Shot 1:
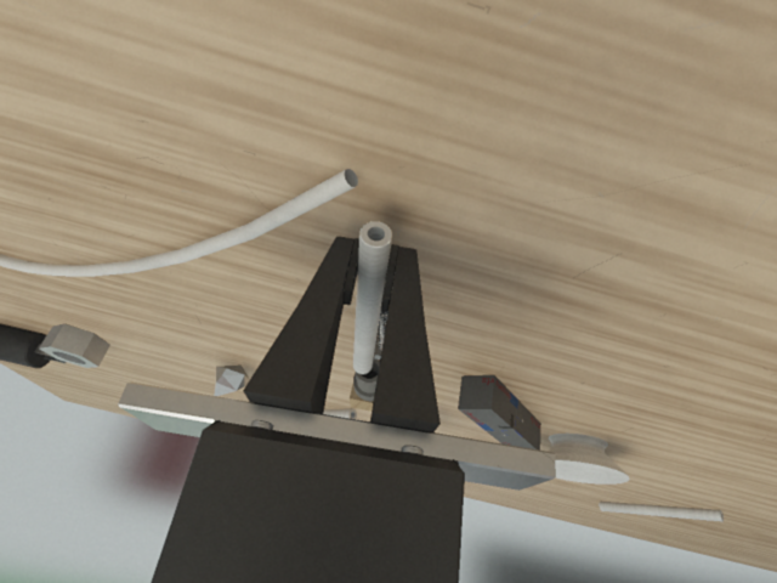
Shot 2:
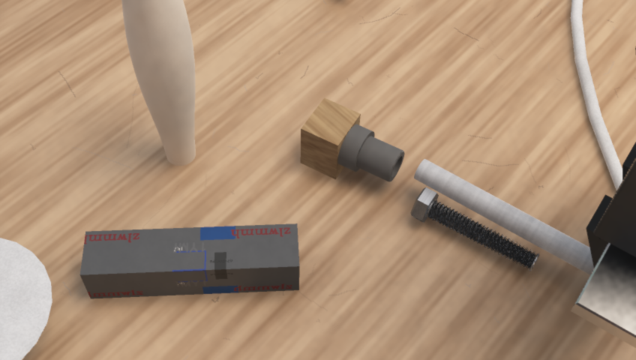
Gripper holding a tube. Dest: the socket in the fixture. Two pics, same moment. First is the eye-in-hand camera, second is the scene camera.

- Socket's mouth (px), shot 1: (369, 369)
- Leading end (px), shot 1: (362, 364)
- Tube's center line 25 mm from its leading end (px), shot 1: (364, 343)
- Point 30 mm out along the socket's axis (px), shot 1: (367, 345)
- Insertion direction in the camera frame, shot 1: [0.00, 0.49, 0.87]
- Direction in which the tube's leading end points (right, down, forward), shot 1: [-0.08, 0.48, 0.87]
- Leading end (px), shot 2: (419, 168)
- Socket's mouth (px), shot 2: (397, 166)
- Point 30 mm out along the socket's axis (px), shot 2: (466, 198)
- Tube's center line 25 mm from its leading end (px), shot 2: (475, 199)
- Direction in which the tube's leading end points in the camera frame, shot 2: [-0.82, -0.47, 0.31]
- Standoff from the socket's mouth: 8.5 mm
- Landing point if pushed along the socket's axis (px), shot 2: (400, 160)
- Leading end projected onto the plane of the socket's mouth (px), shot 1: (363, 371)

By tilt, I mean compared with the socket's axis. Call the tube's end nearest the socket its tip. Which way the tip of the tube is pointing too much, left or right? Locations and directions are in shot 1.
It points too much to the left.

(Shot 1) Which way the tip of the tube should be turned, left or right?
It should be turned to the right.

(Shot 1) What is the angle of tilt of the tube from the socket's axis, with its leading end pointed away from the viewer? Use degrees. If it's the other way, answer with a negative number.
1

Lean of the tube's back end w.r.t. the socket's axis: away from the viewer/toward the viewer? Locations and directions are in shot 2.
Toward

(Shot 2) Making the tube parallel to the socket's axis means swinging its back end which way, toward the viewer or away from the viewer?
Away
